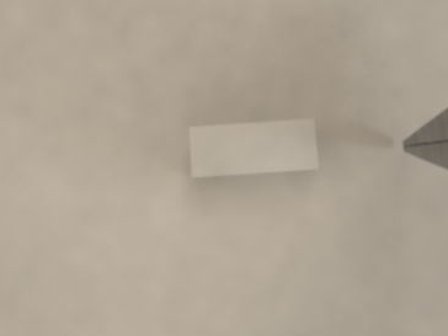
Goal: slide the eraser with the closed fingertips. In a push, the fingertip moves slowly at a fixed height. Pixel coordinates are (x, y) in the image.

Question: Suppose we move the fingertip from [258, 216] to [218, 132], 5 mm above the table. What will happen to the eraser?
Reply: It slides, and turns clockwise by about 40° (seen from above).
